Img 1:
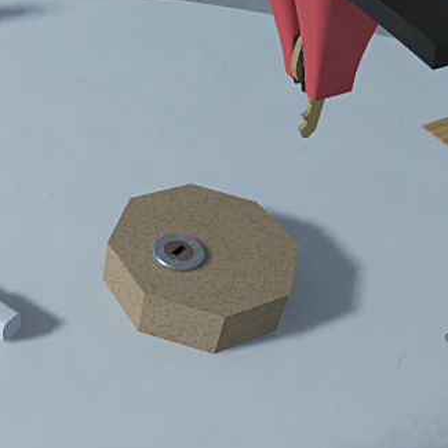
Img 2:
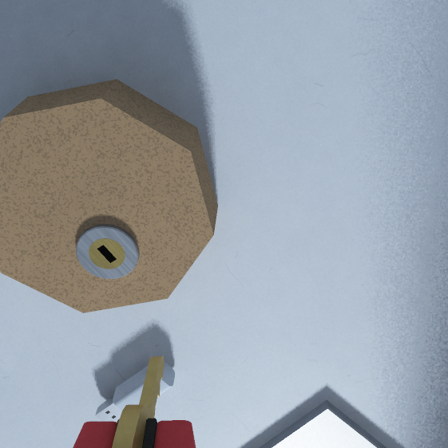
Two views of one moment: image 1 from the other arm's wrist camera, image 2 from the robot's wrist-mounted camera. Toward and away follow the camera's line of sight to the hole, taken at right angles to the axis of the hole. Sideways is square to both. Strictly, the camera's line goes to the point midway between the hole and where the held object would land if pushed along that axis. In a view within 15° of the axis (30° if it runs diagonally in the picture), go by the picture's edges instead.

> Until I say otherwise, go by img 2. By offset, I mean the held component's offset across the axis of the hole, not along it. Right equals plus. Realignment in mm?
-22 mm

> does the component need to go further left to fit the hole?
yes

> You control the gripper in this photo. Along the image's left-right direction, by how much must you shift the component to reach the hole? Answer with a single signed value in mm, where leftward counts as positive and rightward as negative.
+22 mm

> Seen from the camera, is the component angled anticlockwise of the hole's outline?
No

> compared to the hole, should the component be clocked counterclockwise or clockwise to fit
counterclockwise

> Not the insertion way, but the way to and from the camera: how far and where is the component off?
30 mm too close to the camera

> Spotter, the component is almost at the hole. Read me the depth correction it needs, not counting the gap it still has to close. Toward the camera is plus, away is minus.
-30 mm

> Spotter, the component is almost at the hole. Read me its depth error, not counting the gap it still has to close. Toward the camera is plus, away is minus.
+30 mm
